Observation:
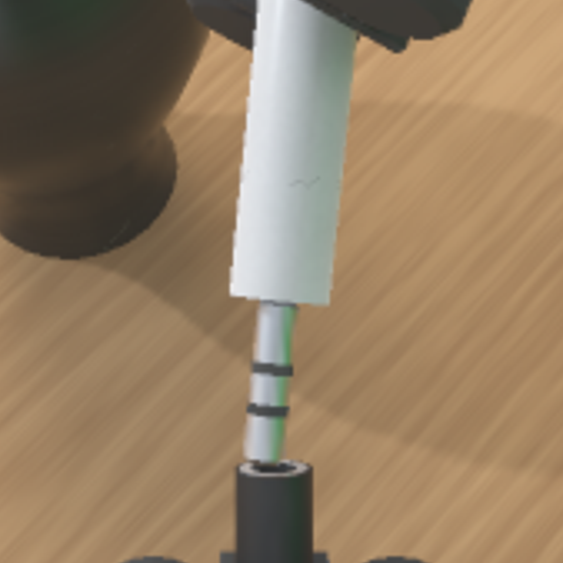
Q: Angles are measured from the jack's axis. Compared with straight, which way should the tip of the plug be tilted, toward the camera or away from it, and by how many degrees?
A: Away from the camera, 5°
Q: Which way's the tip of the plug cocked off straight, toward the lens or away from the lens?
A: Toward
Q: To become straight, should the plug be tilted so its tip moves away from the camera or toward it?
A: It should be tilted so its tip moves away from the camera.
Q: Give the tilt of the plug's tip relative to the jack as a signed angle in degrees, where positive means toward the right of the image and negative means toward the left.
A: -6°
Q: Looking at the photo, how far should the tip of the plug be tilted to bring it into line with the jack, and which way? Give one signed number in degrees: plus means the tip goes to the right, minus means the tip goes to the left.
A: 6°
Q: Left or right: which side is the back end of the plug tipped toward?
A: Right
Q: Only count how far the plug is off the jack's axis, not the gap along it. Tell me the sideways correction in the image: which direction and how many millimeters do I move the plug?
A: Right, 1 mm
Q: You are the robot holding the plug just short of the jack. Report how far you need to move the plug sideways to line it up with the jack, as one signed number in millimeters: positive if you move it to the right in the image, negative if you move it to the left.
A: +1 mm
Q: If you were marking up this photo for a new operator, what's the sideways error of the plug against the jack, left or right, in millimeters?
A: Left, 1 mm
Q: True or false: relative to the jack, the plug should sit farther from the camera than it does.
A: True
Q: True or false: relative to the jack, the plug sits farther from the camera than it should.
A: False
